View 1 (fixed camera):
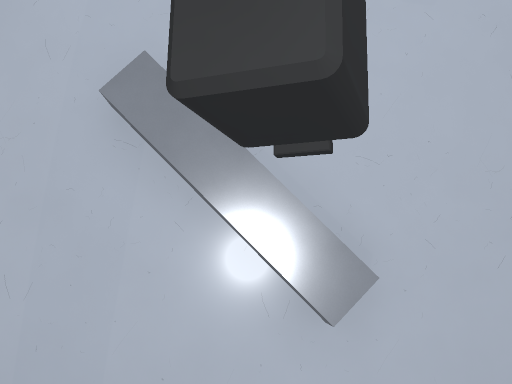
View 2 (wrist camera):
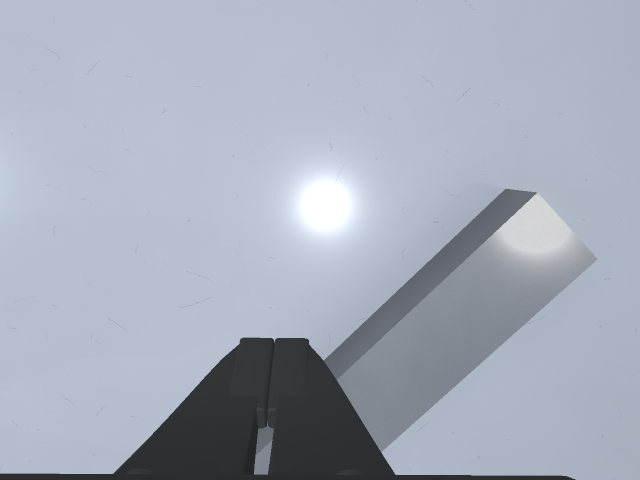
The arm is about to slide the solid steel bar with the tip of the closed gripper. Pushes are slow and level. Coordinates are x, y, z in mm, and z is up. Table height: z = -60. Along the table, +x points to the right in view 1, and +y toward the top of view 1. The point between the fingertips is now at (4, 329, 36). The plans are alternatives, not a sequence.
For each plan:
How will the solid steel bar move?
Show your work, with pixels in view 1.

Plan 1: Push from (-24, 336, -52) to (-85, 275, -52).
Center of mass: (234, 185)
Path: (268, 116) to (181, 199)
Looking along the push, its line passes 21 mm right of the center of mass.
Pushing on the right turns it counterclockwise.
Answer: It slides, and turns counterclockwise by about 40° (seen from above).

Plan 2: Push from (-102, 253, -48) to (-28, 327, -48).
Center of mass: (234, 185)
Path: (153, 230) to (262, 126)
Looking along the push, its line passes 17 mm left of the center of mass.
Pushing on the left turns it clockwise.
Answer: It slides, and turns clockwise by about 35° (seen from above).

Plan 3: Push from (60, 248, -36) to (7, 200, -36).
Center of mass: (234, 185)
Path: (398, 235) to (318, 311)
Looking along the push, its line passes 98 mm left of the center of mass.
Pushing on the left turns it clockwise.
Answer: It slides, and turns clockwise by about 20° (seen from above).
